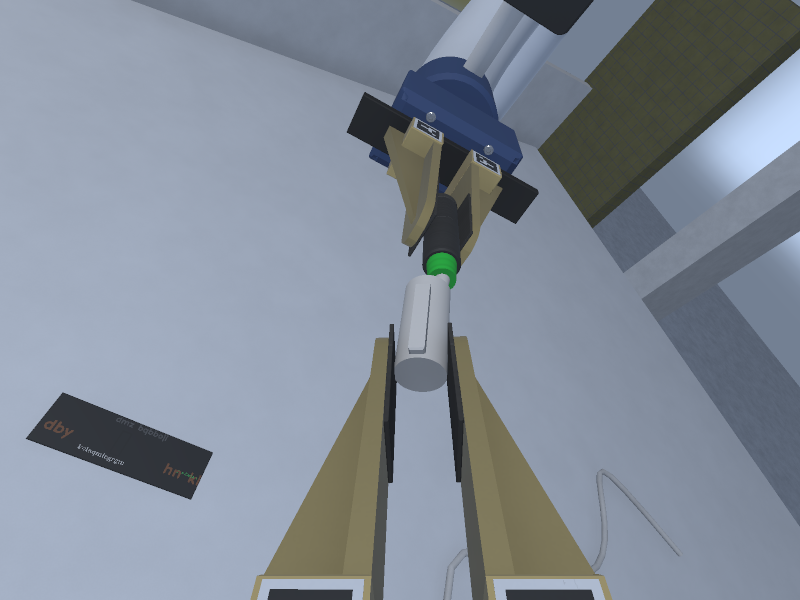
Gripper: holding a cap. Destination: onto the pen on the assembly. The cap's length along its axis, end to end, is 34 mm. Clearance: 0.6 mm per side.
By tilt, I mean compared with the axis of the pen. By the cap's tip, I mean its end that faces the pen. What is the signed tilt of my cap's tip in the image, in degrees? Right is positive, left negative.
3°
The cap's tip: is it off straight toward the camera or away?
Toward, by 5°.
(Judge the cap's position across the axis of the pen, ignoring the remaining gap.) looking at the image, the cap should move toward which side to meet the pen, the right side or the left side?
the right side
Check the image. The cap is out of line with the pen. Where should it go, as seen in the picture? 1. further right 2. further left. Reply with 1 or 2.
1
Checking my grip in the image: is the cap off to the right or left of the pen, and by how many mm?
Left, 4.6 mm
